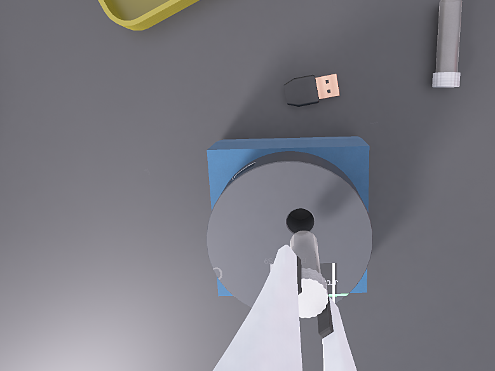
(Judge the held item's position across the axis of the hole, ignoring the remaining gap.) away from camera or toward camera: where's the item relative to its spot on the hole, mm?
away from camera, 5.2 mm
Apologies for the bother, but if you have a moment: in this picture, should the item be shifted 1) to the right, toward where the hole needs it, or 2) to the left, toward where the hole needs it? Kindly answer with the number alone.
2
